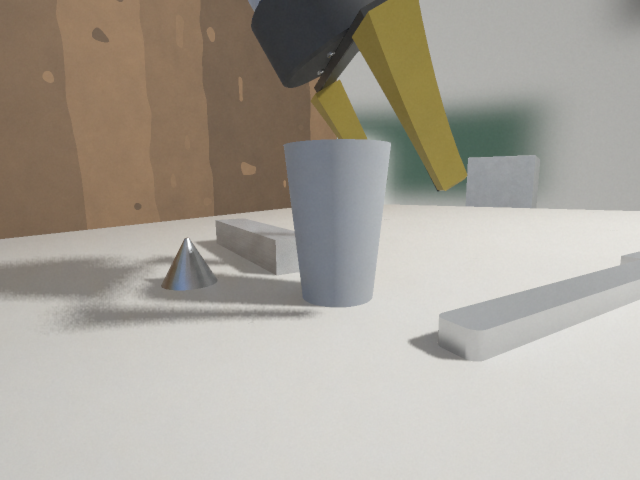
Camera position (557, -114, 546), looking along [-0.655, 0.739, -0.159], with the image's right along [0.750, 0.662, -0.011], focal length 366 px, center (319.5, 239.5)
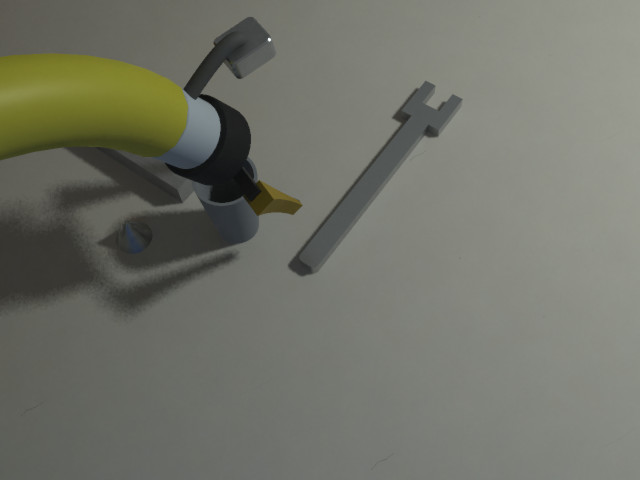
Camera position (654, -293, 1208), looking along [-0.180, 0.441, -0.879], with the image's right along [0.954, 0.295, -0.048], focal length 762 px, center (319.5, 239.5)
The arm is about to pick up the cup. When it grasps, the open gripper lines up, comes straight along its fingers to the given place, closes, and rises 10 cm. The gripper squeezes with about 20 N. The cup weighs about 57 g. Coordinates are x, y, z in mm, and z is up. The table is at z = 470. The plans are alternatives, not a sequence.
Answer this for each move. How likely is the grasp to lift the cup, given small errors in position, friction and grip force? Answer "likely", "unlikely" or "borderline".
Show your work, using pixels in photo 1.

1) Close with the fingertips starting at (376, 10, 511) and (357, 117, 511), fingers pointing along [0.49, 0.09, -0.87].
Open fingertips: (229, 240) and (323, 222)
Their height above the table: 41 mm
Way in: clear.
Between the pads: nothing. They close 11 mm to the side of it.
Answer: unlikely

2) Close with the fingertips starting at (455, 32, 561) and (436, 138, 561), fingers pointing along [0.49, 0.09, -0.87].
Open fingertips: (361, 147) and (425, 158)
Their height above the table: 91 mm
Way in: clear.
The fingers overlap it by 12 mm from their tips.
They only catch its edge, so the first finger pushes it aside.
Answer: unlikely

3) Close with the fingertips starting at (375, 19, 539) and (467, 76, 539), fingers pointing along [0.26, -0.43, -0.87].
Open fingertips: (239, 193) and (426, 192)
Their height above the table: 69 mm
Way in: clear.
The fingers overlap it by 37 mm from their tips.
Width at the pads: 62 mm
Once gripped, the pads press on it head-on.
Weight: about 57 g
Center of mass: (337, 225)
The pads can hold that.
Answer: likely

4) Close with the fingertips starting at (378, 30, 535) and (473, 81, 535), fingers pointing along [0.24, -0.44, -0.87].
Open fingertips: (256, 199) and (440, 199)
Their height above the table: 65 mm
Way in: clear.
The fingers overlap it by 42 mm from their tips.
Width at the pads: 64 mm
Once gripped, the pads press on it head-on.
Weight: about 57 g
Center of mass: (337, 225)
The pads can hold that.
Answer: likely

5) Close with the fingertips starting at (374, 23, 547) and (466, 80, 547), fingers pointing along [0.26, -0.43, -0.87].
Open fingertips: (243, 180) and (427, 178)
Their height above the table: 77 mm
Way in: clear.
The fingers overlap it by 28 mm from their tips.
Width at the pads: 65 mm
Once gripped, the pads press on it about 10° from head-on.
Weight: about 57 g
Center of mass: (337, 225)
The pads can hold that.
Answer: likely

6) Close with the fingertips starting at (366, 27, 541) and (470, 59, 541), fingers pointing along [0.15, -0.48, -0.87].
Open fingertips: (241, 189) and (416, 189)
Their height above the table: 71 mm
Way in: clear.
The fingers overlap it by 35 mm from their tips.
Width at the pads: 62 mm
Once gripped, the pads press on it head-on.
Weight: about 57 g
Center of mass: (337, 225)
The pads can hold that.
Answer: likely

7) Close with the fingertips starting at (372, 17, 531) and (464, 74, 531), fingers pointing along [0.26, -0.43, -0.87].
Open fingertips: (233, 207) and (418, 207)
Their height above the table: 61 mm
Way in: clear.
The fingers overlap it by 47 mm from their tips.
Width at the pads: 62 mm
Once gripped, the pads press on it head-on.
Weight: about 57 g
Center of mass: (337, 225)
The pads can hold that.
Answer: likely

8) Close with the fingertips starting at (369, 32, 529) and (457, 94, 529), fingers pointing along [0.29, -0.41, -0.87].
Open fingertips: (250, 208) and (423, 208)
Their height above the table: 59 mm
Way in: clear.
The fingers overlap it by 49 mm from their tips.
Width at the pads: 63 mm
Once gripped, the pads press on it about 10° from head-on.
Weight: about 57 g
Center of mass: (337, 225)
The pads can hold that.
Answer: likely
